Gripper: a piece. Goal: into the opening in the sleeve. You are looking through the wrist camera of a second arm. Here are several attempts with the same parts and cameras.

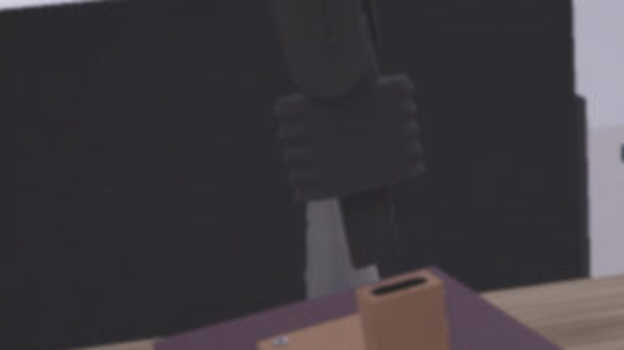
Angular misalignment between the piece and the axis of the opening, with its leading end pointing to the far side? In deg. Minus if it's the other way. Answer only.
0

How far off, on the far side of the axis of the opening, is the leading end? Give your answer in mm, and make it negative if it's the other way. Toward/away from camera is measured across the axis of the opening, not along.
+11.7

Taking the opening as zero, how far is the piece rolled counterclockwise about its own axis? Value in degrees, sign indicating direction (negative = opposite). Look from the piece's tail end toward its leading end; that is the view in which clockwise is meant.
-1
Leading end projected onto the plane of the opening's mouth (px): (377, 270)

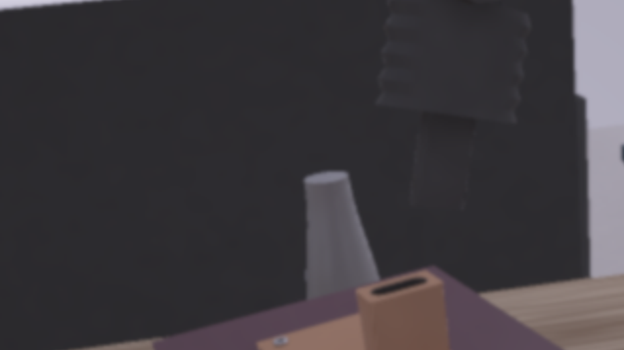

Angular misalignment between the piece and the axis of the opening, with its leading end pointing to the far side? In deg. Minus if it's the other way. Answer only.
-8

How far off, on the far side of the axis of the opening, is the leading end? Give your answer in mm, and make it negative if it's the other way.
-5.3

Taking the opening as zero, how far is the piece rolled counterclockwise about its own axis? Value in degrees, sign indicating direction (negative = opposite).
0
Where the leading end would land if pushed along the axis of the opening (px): (445, 289)

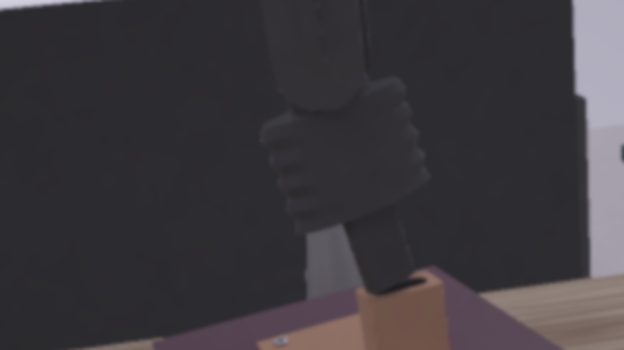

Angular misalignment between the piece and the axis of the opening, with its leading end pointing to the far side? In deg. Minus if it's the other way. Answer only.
+3

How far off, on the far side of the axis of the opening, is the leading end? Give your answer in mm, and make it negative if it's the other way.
-3.5

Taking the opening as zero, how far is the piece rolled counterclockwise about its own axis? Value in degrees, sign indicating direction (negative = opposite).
+5
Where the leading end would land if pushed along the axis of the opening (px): (392, 292)

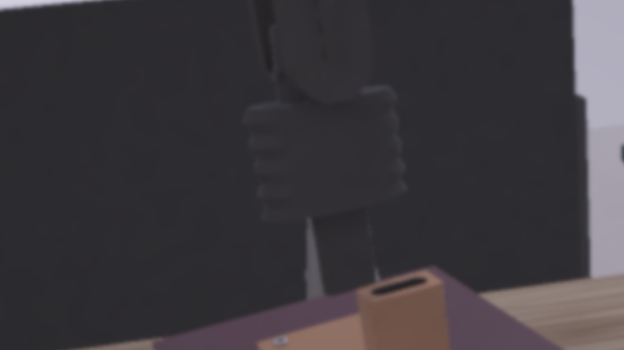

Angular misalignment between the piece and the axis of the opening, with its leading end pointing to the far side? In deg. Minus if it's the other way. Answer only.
0

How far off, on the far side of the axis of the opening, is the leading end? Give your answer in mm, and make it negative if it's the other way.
-3.8

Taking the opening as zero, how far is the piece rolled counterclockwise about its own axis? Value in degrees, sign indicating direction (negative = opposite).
+3
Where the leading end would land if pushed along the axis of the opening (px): (352, 299)

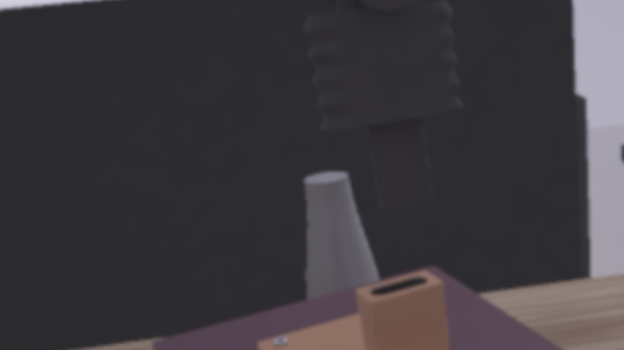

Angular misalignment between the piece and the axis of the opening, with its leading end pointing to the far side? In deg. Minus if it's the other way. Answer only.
-3

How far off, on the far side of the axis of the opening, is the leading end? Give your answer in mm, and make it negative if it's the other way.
+1.6

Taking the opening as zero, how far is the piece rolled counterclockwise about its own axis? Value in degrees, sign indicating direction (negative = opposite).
+1
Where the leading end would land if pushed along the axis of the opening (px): (416, 281)

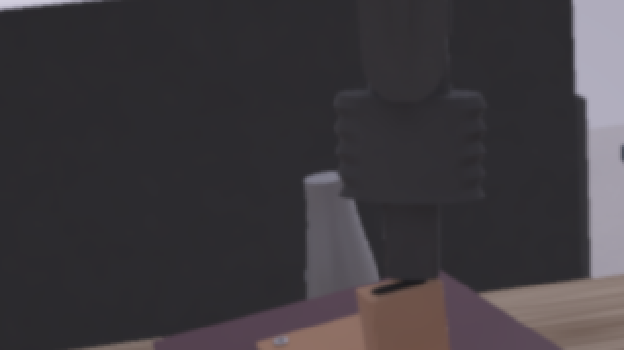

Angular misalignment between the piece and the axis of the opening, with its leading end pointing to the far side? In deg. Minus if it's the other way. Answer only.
+1

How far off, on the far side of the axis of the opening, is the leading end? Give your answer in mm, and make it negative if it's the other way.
+2.3

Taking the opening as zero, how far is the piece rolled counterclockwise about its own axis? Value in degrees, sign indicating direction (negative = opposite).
-30
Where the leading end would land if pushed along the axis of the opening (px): (413, 280)

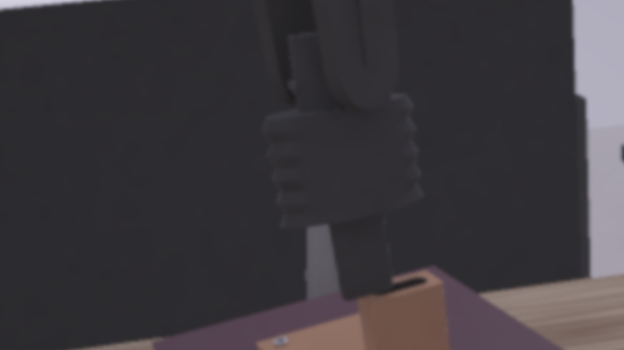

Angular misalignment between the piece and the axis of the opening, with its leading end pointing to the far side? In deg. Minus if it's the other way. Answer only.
0

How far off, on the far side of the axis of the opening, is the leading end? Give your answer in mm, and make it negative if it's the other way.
-2.5

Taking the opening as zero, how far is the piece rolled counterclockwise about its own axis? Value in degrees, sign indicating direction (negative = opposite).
+1
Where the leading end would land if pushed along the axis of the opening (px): (368, 294)
